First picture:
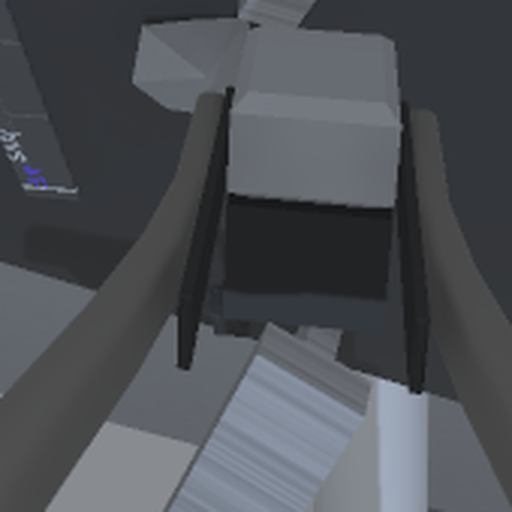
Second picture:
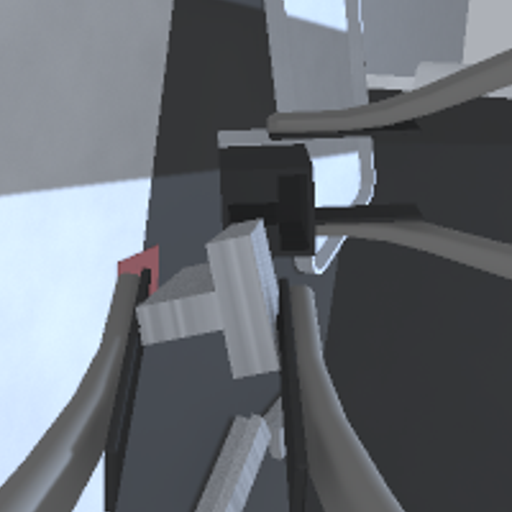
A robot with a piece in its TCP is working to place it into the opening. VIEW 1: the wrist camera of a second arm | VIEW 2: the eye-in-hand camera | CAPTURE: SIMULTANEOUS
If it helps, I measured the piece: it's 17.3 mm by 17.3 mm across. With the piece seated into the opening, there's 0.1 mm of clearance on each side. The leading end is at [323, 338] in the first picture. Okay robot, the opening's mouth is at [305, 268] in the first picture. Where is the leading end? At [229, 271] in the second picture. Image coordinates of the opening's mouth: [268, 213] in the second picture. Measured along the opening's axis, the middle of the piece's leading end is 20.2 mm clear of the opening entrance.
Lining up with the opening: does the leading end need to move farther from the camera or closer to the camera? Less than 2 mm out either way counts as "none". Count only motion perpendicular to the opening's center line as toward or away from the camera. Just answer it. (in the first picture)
closer
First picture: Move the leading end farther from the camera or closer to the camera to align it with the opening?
closer
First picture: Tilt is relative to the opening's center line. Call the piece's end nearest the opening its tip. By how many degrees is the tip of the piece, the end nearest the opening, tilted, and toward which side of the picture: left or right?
20° to the right
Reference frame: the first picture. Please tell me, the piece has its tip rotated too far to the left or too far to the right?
Too far to the right.
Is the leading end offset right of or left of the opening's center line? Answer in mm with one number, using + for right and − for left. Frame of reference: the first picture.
+3.2
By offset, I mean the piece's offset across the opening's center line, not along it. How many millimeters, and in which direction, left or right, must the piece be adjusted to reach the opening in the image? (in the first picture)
3.2 mm, left
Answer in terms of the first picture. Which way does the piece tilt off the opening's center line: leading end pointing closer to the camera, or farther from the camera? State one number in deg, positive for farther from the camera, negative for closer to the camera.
-4
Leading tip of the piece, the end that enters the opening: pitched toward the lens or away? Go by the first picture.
Toward the lens
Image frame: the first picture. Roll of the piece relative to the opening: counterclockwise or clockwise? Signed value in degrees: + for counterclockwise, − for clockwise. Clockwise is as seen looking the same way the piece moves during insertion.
+10
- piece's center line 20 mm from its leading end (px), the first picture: [273, 424]
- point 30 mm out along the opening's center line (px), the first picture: [294, 442]
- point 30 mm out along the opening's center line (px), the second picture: [280, 276]
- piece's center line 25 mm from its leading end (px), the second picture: [219, 286]
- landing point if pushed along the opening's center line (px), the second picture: [226, 229]
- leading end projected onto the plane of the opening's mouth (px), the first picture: [331, 224]
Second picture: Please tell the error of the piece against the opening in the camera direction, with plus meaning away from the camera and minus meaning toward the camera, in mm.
+2.6 mm
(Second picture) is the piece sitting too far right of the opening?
no
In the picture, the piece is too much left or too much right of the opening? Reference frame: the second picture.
Too much left
